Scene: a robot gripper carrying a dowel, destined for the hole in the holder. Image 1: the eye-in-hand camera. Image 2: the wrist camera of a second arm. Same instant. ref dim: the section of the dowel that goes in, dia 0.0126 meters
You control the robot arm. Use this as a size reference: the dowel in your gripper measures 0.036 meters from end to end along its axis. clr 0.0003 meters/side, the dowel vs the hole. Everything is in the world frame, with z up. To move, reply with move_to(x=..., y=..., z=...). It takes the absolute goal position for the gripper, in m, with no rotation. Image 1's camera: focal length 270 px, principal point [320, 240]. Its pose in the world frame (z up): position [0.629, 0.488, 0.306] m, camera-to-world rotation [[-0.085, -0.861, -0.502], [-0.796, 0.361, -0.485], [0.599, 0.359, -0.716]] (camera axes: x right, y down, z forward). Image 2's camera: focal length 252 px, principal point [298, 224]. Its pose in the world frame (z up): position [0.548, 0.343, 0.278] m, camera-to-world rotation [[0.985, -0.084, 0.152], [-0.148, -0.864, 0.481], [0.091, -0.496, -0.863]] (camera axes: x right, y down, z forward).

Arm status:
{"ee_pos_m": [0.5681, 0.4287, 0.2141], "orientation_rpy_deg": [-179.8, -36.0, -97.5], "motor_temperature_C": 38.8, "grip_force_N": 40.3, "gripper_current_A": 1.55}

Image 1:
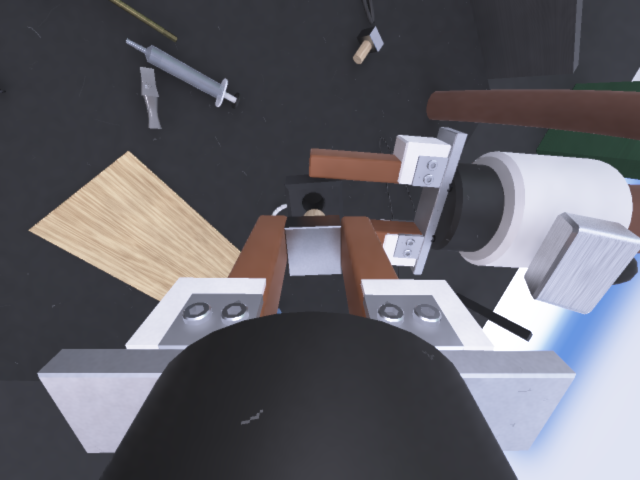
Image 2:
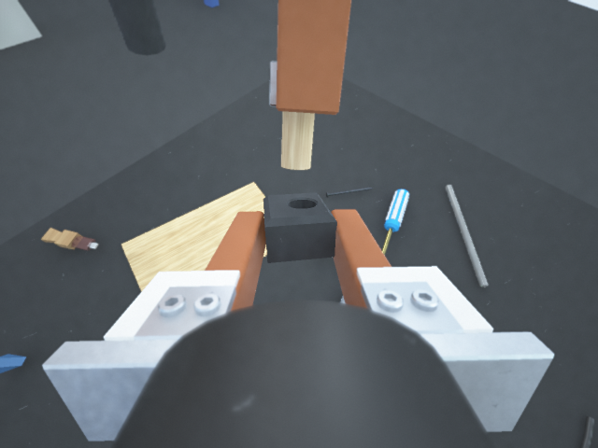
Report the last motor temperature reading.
38.8 C
